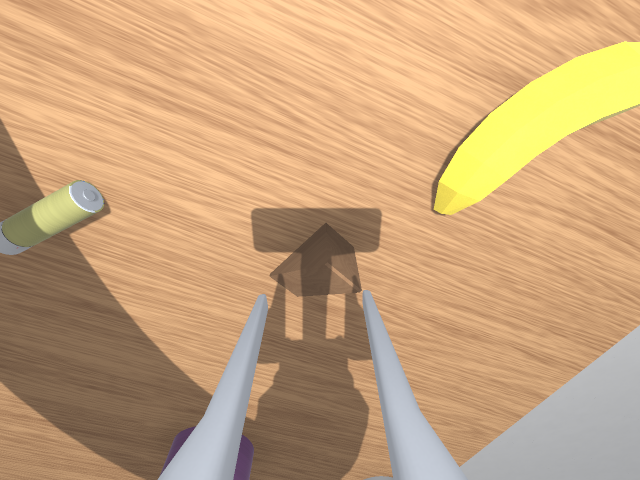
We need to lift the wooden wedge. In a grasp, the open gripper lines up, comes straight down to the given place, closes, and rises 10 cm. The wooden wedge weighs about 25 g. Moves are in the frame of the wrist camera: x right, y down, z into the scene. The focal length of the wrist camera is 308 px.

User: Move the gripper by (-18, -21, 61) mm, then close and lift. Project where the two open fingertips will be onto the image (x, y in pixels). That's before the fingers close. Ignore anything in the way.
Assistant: (254, 247) and (319, 244)

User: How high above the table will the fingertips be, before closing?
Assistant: 20 mm

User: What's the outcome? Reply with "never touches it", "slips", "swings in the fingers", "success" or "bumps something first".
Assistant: bumps something first
